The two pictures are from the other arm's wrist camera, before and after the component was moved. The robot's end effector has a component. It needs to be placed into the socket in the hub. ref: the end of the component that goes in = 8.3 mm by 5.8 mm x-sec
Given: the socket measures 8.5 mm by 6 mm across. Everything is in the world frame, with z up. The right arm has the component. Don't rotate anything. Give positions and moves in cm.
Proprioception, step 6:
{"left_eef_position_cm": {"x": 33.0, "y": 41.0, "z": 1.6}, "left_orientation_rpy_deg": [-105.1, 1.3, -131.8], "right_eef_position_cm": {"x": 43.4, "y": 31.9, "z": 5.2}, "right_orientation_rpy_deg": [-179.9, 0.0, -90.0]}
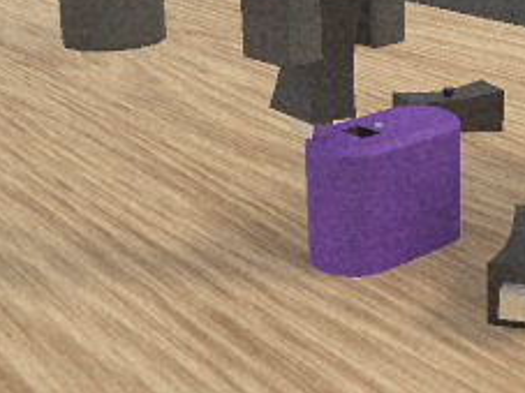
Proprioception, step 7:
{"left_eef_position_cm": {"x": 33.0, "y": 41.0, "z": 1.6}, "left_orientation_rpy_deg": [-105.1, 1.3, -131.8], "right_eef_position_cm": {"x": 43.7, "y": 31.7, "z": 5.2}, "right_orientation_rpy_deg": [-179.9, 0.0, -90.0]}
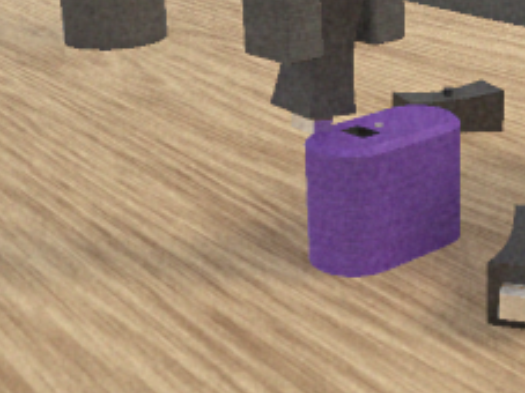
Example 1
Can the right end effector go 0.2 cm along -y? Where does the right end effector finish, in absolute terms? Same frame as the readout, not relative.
{"x": 43.7, "y": 31.5, "z": 5.2}

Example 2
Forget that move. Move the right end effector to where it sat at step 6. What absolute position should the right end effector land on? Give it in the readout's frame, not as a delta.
{"x": 43.4, "y": 31.9, "z": 5.2}

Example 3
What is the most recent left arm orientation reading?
[-105.1, 1.3, -131.8]
